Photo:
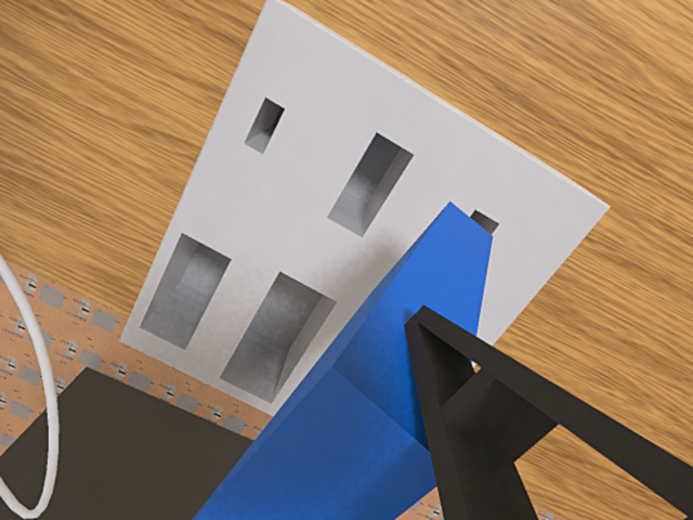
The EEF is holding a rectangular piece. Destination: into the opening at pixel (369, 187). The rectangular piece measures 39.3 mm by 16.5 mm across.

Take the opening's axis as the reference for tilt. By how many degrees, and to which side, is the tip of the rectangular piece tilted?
13.5° to the right

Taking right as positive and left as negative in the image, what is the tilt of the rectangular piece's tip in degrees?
13.5°

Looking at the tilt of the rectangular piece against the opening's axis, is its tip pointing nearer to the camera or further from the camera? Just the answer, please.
Further

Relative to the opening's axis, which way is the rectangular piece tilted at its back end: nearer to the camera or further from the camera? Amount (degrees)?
7.2° nearer

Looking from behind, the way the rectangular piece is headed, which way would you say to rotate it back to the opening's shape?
Counterclockwise.

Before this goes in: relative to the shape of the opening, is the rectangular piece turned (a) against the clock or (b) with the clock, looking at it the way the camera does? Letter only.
b

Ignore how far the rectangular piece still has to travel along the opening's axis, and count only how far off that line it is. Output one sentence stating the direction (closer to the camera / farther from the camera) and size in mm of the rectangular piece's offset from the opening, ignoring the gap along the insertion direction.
The rectangular piece is 14.3 mm farther from the camera.

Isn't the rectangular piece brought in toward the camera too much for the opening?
No

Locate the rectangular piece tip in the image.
(429, 265)

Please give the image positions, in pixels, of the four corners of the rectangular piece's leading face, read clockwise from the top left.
(450, 200), (493, 236), (410, 323), (372, 290)

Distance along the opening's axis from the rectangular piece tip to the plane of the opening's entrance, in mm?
Unclear from nearly end-on: about 42 to 63 mm. A side view would settle it.

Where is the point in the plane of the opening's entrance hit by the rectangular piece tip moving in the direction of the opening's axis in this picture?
(420, 218)

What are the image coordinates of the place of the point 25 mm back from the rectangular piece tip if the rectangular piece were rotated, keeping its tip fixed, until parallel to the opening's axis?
(437, 303)

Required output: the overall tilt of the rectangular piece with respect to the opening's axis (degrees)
15.3
